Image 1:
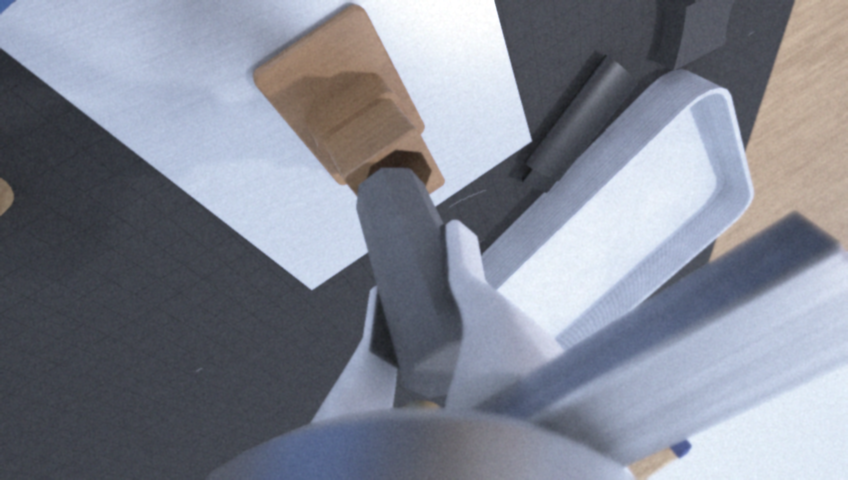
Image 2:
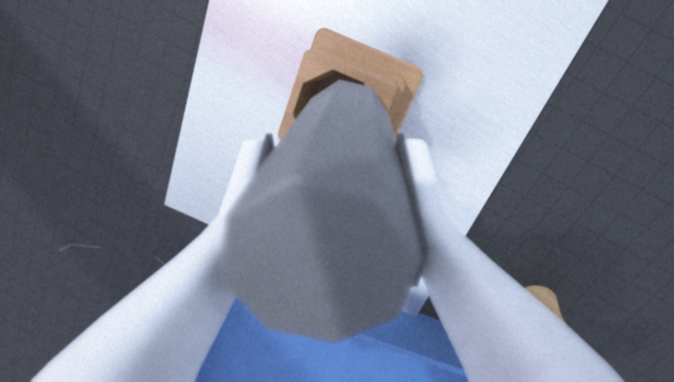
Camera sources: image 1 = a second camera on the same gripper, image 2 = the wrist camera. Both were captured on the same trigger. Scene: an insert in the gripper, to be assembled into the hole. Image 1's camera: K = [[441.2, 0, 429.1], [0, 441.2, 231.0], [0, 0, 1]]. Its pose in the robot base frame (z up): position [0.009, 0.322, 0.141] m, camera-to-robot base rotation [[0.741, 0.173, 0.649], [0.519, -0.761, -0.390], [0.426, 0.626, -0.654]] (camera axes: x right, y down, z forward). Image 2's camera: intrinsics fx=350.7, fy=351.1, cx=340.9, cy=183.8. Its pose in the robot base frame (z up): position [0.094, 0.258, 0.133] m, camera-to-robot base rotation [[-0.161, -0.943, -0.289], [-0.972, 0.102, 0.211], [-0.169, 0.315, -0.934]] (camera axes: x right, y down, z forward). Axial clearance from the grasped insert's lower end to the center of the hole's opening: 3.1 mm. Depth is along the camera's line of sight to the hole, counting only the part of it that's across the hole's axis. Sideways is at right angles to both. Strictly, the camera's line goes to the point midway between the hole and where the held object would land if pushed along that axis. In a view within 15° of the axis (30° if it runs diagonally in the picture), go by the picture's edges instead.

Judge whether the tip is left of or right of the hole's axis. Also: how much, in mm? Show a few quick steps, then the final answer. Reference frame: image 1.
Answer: Tip at (390, 195), hole at (398, 181)
Gap along the axis ≈ 3.1 mm
Pushed straight in, it lands at (386, 189)
Its miss has a component of 14.5 px left
Scale that way ≈ 3.38 px/mm
Offset = 14.5 / 3.38 = 4.3 mm
Answer: 4.3 mm left
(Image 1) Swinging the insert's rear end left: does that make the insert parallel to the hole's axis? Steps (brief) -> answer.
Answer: Tip at (390, 195)
50 mm back along its center line: (443, 336)
If it were straight, that would be at (474, 326)
The difference has a component of 31.1 px left
At about 4.65 px/mm, that's 31.1 / 4.65 = 6.7 mm
Its rear end leans asin(6.7 / 50) = 8° that way, so its tip points right
Answer: No
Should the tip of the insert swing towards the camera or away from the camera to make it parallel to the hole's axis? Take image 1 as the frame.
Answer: Towards
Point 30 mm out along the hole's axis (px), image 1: (443, 246)
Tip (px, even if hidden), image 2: (347, 122)
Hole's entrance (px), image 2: (333, 114)
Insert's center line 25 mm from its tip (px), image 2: (340, 157)
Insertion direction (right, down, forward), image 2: [0.17, -0.32, 0.93]
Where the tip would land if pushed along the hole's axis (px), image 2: (349, 120)
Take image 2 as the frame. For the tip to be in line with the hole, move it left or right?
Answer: Left
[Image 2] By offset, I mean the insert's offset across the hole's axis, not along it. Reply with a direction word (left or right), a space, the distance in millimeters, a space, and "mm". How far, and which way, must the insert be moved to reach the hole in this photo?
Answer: left 4.0 mm
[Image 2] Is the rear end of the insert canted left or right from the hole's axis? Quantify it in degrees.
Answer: 6° right
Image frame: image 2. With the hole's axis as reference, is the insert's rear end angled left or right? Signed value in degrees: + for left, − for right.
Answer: -6
